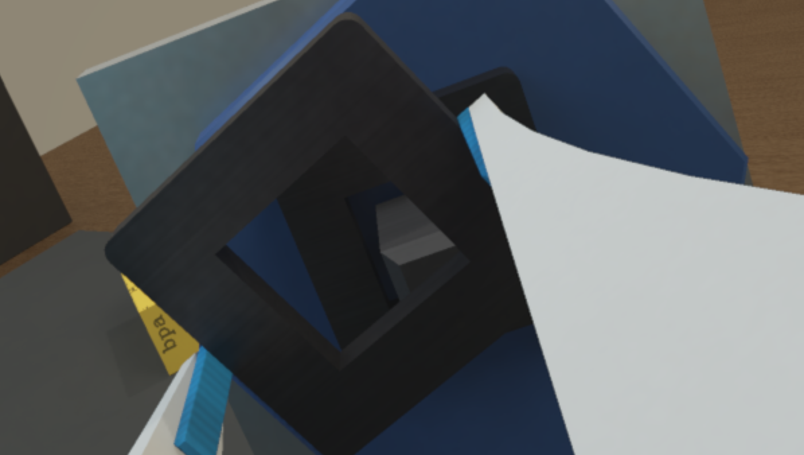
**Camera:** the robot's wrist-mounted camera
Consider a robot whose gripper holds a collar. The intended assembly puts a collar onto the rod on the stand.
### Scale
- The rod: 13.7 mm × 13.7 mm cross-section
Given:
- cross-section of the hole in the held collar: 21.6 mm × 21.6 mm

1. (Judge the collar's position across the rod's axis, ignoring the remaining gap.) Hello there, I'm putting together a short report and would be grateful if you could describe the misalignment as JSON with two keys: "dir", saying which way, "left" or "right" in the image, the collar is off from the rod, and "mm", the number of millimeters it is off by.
{"dir": "left", "mm": 12}

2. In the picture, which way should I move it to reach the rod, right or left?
right

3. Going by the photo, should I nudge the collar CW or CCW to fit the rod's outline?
Nudge it 23° CW.

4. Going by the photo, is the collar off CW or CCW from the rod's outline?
It's off 23° CCW.

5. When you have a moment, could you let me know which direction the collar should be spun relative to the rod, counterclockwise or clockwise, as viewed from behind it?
Clockwise

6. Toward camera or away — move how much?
14 mm away from the camera.
